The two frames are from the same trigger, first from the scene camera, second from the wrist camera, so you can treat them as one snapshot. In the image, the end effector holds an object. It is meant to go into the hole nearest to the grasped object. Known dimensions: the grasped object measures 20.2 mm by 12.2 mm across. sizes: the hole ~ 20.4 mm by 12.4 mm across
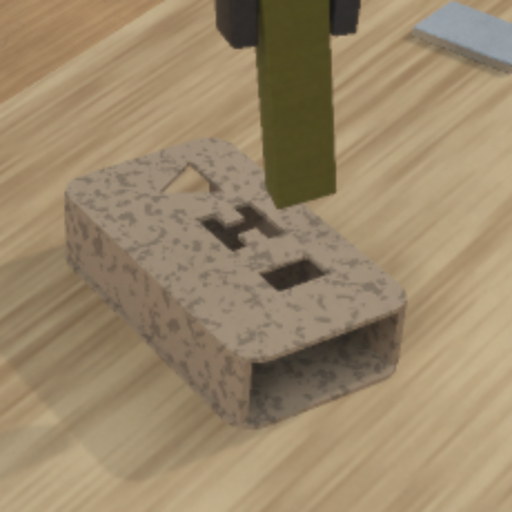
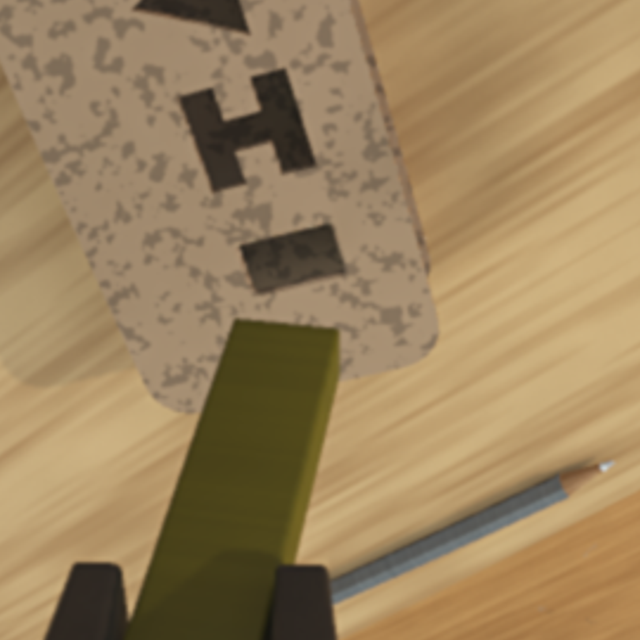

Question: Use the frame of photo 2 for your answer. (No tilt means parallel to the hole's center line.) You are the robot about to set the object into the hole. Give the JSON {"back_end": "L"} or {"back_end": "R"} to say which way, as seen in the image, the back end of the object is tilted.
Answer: {"back_end": "L"}
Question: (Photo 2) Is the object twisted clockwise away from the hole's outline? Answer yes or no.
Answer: Yes
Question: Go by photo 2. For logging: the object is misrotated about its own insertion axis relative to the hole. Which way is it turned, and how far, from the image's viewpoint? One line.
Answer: clockwise 16 degrees
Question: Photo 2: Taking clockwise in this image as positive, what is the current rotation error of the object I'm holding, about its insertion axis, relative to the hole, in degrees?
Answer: +16°
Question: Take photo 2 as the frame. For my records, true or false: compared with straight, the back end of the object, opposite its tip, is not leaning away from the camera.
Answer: False
